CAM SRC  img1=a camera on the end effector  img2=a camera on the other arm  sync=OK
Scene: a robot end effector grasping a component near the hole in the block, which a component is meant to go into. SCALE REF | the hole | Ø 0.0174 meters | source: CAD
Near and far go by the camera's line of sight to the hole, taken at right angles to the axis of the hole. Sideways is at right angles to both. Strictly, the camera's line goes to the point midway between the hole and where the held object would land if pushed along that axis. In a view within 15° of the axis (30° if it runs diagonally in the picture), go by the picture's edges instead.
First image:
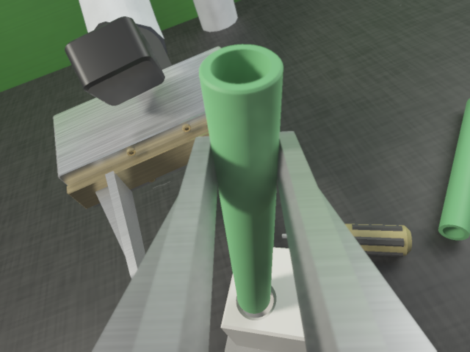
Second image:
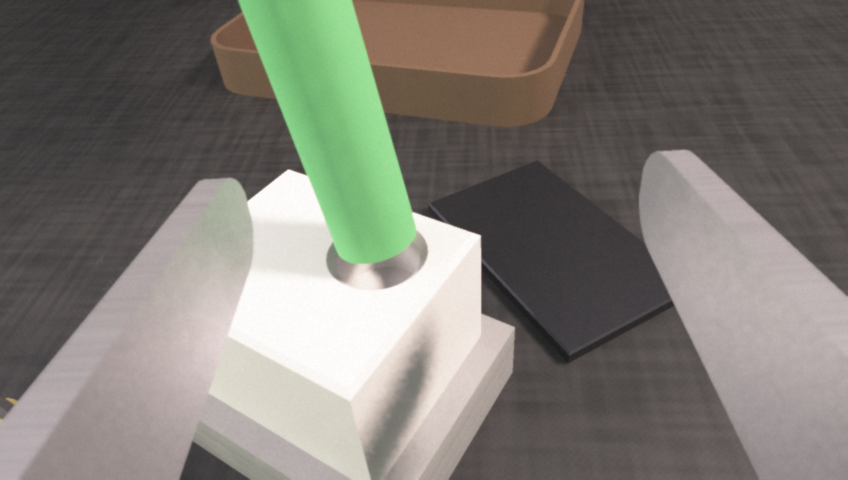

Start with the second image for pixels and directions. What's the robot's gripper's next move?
Tilt the component's top 8 degrees right and 7 degrees toward the camera, pivoting on its leading end. Then slide it straight in.

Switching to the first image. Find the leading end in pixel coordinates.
(253, 296)

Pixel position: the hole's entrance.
(255, 299)

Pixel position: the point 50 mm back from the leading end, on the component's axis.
(251, 251)

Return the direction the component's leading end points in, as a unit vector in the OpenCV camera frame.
[0.06, 0.63, 0.78]

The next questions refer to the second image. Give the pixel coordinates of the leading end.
(376, 237)

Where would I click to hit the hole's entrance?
(377, 253)

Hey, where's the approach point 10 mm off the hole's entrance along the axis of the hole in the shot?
(371, 215)

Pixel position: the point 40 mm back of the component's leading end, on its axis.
(310, 41)

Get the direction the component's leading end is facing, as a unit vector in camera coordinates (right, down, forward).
[0.22, 0.79, 0.58]

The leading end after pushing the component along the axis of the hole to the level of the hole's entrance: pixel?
(378, 252)

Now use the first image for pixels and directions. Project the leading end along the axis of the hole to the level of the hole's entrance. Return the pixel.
(255, 299)
